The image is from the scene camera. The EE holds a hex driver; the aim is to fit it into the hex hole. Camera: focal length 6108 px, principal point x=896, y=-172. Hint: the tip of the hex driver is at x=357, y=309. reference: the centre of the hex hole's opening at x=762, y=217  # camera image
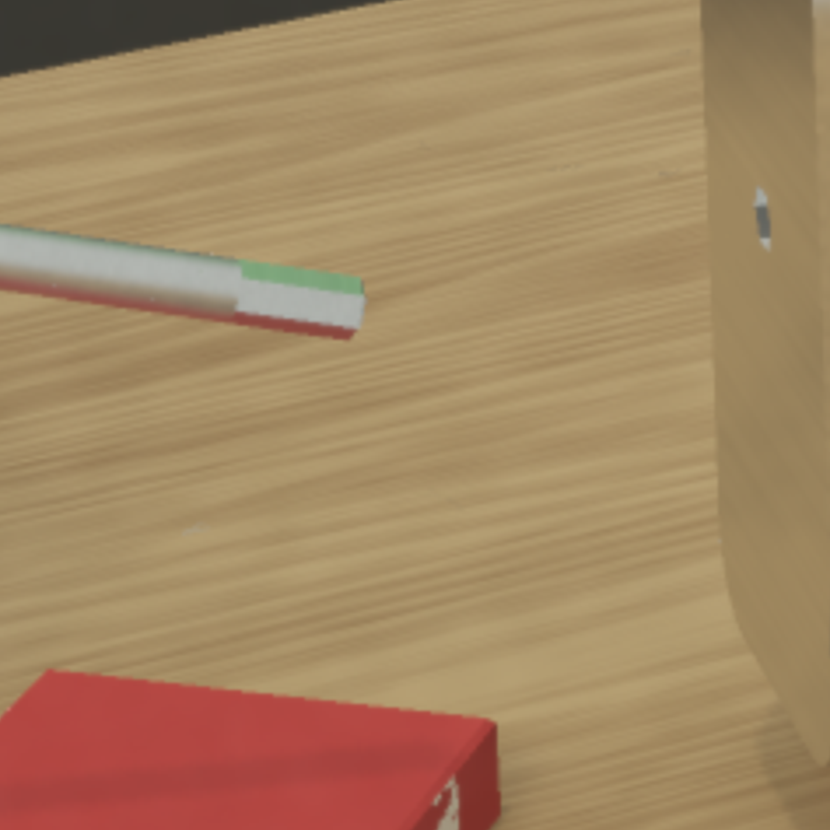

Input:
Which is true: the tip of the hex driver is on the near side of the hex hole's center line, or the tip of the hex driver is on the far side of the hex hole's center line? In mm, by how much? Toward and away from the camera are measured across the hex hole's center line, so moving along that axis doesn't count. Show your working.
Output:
Tip at x=357, y=309, hex hole at x=762, y=217
Gap along the axis ≈ 32.7 mm
Pushed straight in, it lands at x=770, y=258
Its miss has a component of 2.9 px to the near side
Scale that way ≈ 2.74 px/mm
Offset = 2.9 / 2.74 = 1.1 mm
Answer: near side, 1.1 mm
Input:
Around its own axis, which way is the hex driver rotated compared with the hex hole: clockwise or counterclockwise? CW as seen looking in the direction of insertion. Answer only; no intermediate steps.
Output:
clockwise
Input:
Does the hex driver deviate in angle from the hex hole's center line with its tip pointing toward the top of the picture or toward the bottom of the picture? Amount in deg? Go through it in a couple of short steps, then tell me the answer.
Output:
Tip at x=357, y=309
20 mm back along its center line: x=104, y=272
If it were straight, that would be at x=97, y=341
The difference has a component of 67.7 px toward the top of the picture
At about 13.22 px/mm, that's 67.7 / 13.22 = 5.1 mm
Its tail end leans asin(5.1 / 20) = 15° that way, so its tip points toward the bottom of the picture
Answer: down, 15°
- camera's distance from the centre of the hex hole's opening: 47.9 cm
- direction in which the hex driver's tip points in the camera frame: [0.93, 0.17, 0.33]
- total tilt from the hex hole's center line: 16°
